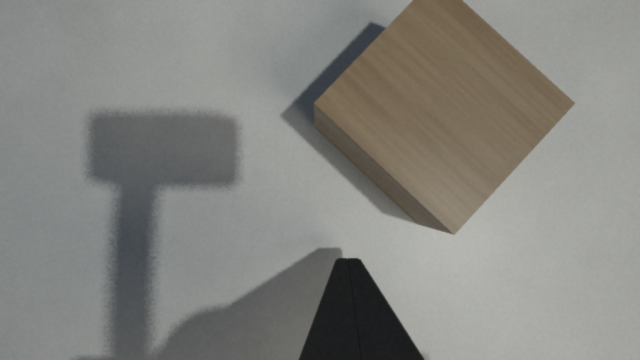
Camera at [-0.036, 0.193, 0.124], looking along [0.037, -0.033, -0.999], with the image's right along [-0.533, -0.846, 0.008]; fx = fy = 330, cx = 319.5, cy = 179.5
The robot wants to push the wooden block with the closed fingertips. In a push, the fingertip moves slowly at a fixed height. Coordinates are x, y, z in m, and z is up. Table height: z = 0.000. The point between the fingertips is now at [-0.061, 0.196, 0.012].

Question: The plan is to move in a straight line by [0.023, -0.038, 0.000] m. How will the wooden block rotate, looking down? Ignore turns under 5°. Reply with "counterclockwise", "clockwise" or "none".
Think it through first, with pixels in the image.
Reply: The push goes from [347, 263] to [403, 146].
In the image, it goes mostly up.
The center of mass is at [425, 117]. Projected to the push's height, it's at [419, 121].
The push's line passes through the center of mass.
Pushing up, through the center of mass, slides it with almost no turn.
Answer: none

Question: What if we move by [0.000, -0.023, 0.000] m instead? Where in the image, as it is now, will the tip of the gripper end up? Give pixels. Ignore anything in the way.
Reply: [404, 226]

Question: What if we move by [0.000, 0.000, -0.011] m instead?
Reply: [345, 257]

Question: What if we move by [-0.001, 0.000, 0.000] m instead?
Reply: [348, 264]
